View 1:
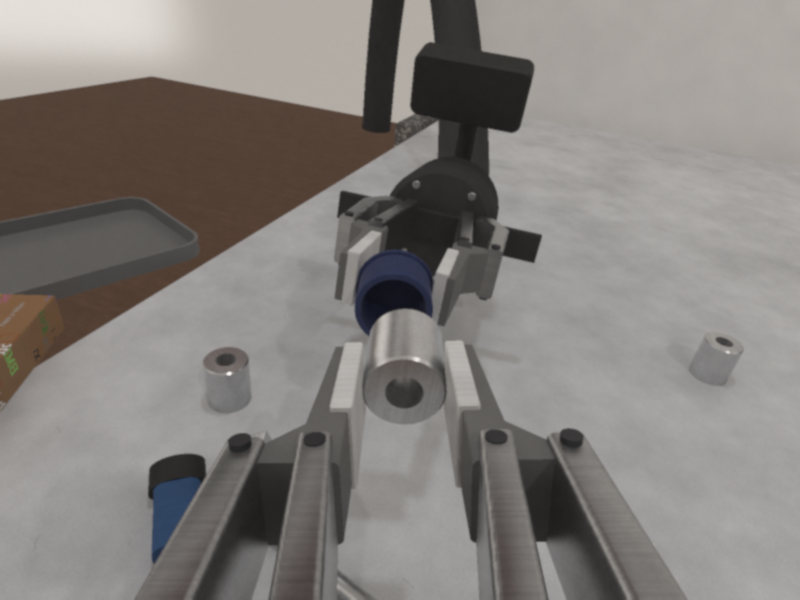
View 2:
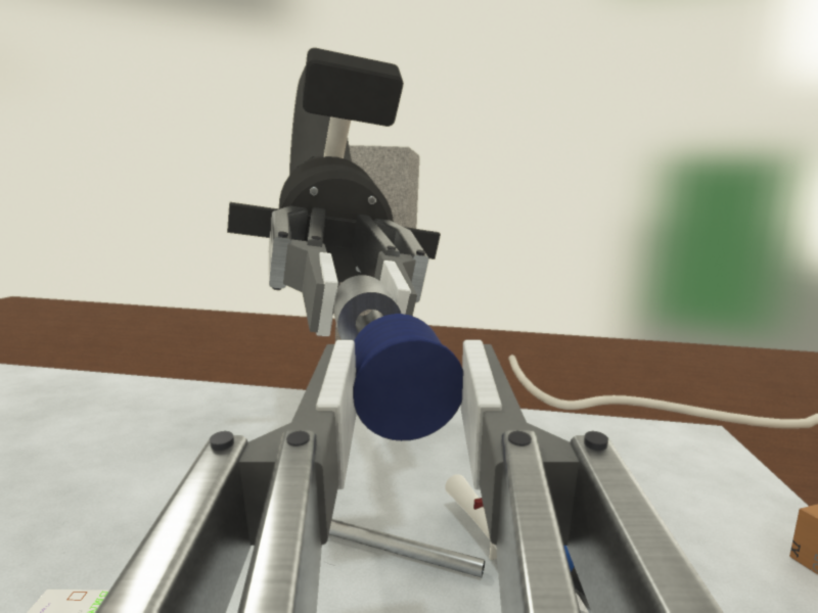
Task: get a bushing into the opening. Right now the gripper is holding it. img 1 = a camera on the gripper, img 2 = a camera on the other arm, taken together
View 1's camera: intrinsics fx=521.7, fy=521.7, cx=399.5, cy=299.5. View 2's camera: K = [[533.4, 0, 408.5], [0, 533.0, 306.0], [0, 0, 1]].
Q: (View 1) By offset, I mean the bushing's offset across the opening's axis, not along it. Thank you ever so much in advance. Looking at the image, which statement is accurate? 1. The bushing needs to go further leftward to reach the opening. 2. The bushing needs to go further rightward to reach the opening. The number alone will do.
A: 1

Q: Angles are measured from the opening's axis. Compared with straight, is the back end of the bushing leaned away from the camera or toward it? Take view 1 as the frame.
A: Away from the camera

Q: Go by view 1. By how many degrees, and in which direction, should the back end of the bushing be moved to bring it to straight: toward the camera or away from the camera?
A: 4°, toward the camera

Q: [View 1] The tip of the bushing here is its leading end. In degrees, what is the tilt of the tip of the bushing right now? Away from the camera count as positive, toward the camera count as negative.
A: -4°
